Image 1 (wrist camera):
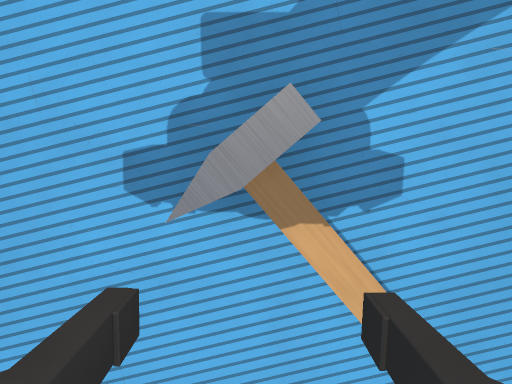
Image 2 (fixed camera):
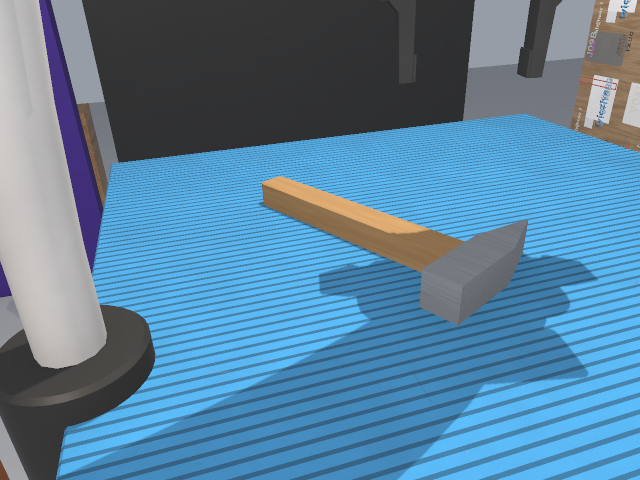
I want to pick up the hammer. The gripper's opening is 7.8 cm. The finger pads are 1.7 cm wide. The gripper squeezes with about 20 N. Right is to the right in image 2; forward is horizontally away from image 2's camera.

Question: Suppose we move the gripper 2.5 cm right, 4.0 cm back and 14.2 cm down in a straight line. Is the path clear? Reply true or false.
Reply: false
